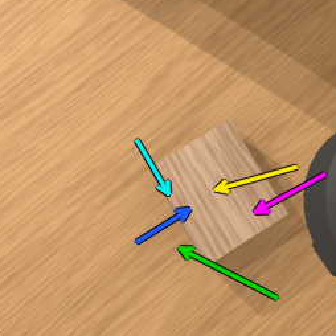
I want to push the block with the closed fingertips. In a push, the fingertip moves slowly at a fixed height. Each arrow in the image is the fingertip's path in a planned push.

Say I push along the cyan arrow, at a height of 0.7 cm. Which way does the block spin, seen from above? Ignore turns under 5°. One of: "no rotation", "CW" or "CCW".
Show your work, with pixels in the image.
The push goes from (137, 140) to (168, 193).
In the image, it goes mostly down.
The center of mass is at (216, 191).
The push's line passes left of the center of mass.
Pushing down, left of the center of mass, turns it counterclockwise.
Answer: CCW
